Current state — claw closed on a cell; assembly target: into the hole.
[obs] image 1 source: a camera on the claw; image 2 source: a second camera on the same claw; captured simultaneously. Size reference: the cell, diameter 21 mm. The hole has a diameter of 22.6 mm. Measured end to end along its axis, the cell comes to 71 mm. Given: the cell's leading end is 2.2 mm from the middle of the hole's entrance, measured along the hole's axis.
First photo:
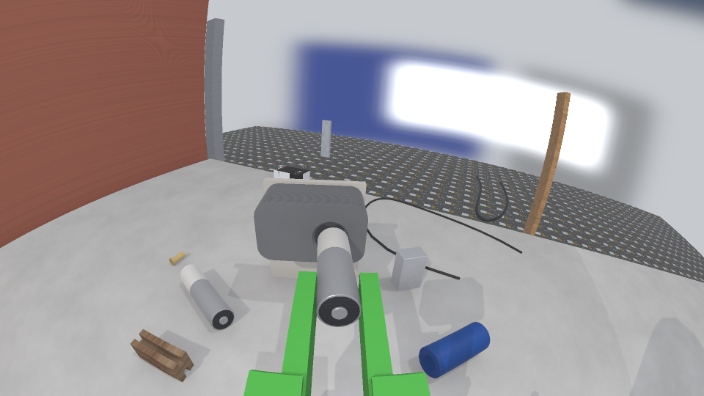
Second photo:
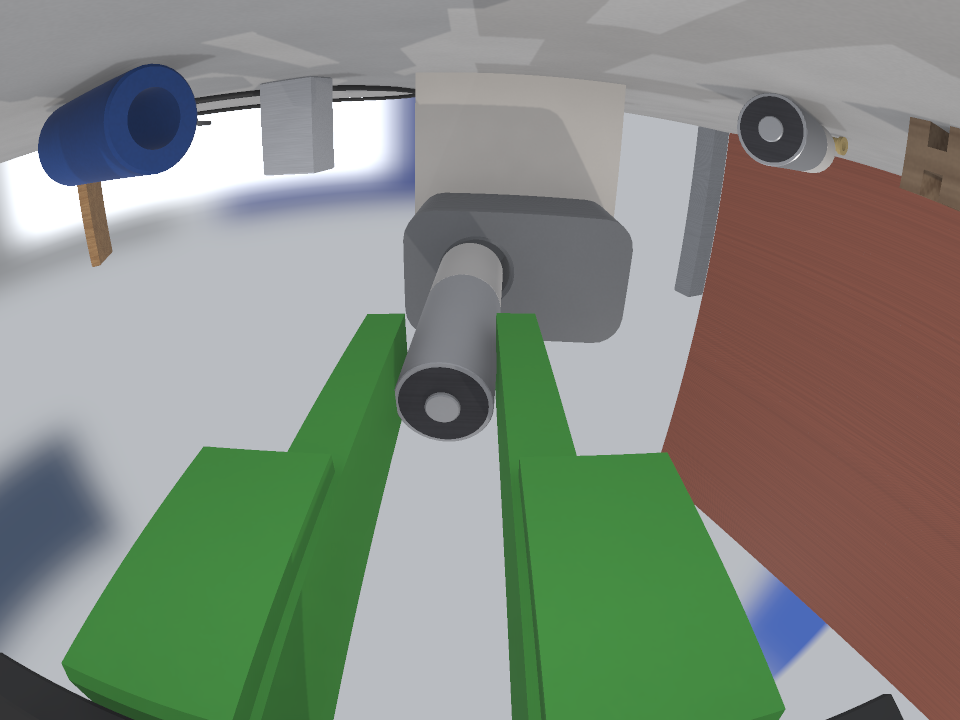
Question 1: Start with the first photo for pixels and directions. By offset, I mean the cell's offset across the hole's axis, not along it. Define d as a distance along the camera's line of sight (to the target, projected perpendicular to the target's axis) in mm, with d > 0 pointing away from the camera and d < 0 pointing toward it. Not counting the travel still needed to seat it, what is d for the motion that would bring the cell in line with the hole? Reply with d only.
-1.0
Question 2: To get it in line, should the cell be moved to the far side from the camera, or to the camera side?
To the camera side, 1.0 mm.
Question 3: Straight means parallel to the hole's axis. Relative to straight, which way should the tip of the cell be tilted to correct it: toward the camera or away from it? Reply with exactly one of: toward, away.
toward
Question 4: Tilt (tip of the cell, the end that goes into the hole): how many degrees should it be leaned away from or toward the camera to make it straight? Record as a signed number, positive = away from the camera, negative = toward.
-4.4°
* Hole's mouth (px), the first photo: (330, 238)
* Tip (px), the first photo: (332, 241)
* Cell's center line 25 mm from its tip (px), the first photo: (334, 260)
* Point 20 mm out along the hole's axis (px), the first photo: (330, 255)
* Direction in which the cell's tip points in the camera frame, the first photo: [-0.10, -0.34, 0.93]
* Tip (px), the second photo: (471, 272)
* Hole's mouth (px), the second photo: (476, 273)
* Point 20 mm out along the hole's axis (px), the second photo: (473, 294)
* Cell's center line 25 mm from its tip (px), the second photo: (463, 306)
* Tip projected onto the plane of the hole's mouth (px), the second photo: (471, 270)
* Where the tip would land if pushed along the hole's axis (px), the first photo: (332, 239)
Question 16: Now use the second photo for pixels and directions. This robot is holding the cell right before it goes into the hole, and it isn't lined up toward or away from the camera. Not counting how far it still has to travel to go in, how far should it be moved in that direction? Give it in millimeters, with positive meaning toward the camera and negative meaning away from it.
-0.7 mm
